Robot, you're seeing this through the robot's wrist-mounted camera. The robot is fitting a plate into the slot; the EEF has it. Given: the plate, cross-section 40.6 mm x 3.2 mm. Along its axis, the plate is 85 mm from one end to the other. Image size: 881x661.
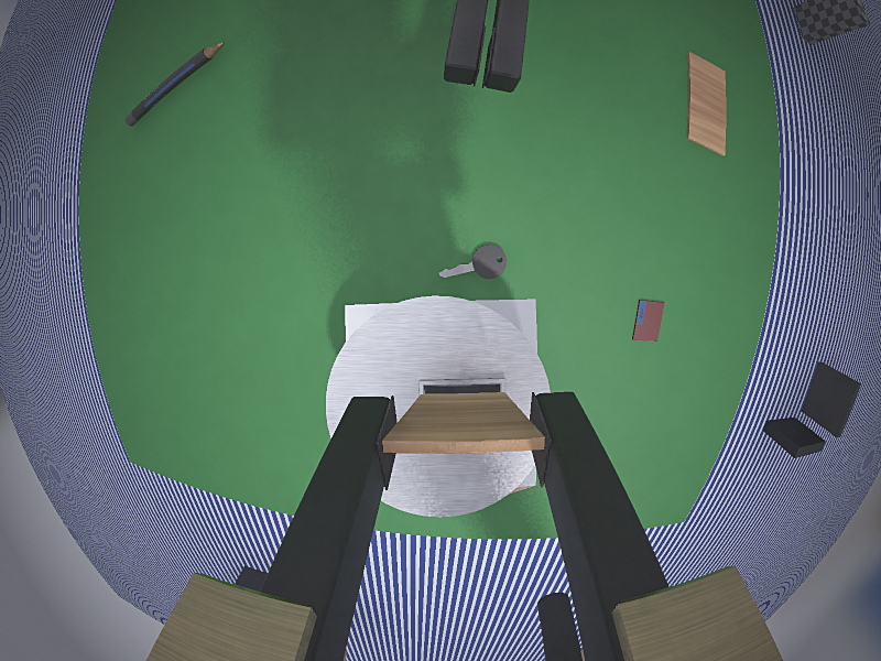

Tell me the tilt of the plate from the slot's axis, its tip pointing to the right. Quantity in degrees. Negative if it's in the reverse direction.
0
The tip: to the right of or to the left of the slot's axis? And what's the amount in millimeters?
0 mm
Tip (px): (462, 396)
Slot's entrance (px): (462, 389)
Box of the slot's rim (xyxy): [423, 383, 500, 394]
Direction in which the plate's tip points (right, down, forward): [0.06, 0.03, 1.00]
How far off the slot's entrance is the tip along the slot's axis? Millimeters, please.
Can't tell exactly from nearly end-on: probably 20 to 40 mm. A side view would settle it.
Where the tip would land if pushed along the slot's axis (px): (462, 390)
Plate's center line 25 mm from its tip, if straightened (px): (463, 405)
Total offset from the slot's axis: 1 mm
